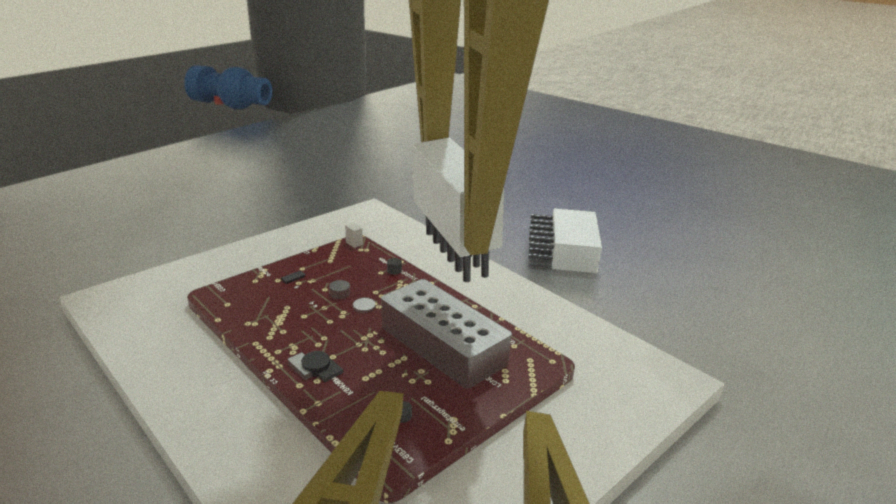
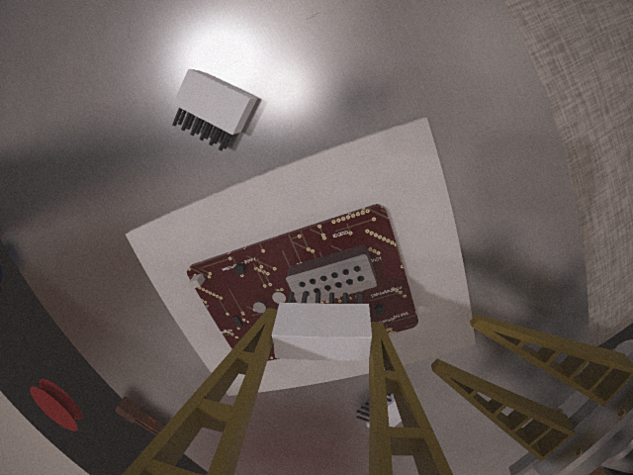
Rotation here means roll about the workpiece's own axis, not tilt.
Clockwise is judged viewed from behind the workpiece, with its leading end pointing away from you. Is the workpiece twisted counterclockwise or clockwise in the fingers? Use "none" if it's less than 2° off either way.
Counterclockwise
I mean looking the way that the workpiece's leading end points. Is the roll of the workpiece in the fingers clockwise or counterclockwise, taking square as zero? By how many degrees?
Counterclockwise, 6.4°
